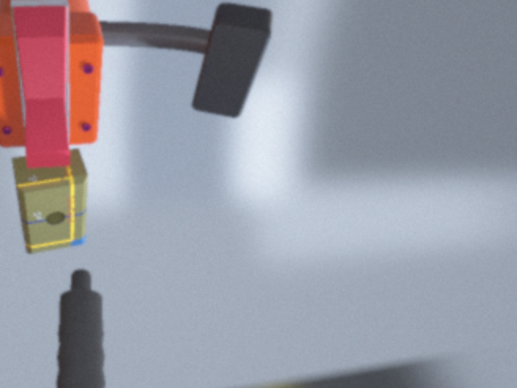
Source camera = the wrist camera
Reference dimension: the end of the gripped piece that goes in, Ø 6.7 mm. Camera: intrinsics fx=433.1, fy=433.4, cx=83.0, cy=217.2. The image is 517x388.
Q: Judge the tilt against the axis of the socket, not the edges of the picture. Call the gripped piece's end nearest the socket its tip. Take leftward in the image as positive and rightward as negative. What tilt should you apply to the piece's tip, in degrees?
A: 14°
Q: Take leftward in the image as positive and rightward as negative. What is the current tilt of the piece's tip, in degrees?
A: -14°
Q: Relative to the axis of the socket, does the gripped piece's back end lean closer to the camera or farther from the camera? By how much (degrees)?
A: 2° farther
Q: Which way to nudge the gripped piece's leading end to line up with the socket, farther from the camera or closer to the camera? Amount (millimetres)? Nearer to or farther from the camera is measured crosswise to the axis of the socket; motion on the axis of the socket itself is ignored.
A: 5.5 mm farther
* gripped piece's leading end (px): [80, 273]
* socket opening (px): [55, 218]
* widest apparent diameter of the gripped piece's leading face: 17 px
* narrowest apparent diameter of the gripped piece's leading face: 8 px
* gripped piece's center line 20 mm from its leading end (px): [80, 332]
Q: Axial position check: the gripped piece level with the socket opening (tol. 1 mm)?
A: no
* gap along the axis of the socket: 29.0 mm
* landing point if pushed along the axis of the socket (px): [62, 206]
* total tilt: 14°
